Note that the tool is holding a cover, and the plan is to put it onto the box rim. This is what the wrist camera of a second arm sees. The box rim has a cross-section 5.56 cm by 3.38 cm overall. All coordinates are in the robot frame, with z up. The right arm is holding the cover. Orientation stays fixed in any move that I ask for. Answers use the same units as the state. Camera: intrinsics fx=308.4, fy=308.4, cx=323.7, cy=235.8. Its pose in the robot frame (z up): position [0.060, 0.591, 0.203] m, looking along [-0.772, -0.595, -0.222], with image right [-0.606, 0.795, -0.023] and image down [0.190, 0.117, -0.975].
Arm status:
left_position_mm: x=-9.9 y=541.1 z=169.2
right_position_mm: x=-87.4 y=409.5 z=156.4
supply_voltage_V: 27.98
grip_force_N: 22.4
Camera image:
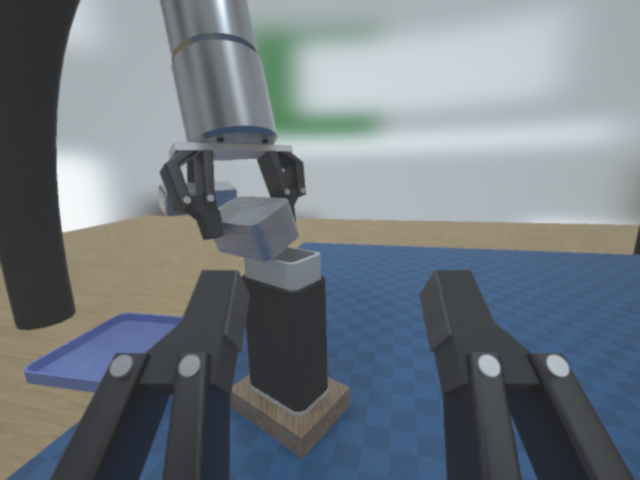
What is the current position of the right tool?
x=-87.4 y=409.5 z=156.4
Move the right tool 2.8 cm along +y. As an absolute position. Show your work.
Now at x=-87.4 y=409.5 z=156.4
Move by x=0.0 y=28.0 z=0.0
x: -87.4 + 0.0 = -87.4
y: 409.5 + 28.0 = 437.5
z: 156.4 + 0.0 = 156.4
So: x=-87.4 y=437.5 z=156.4
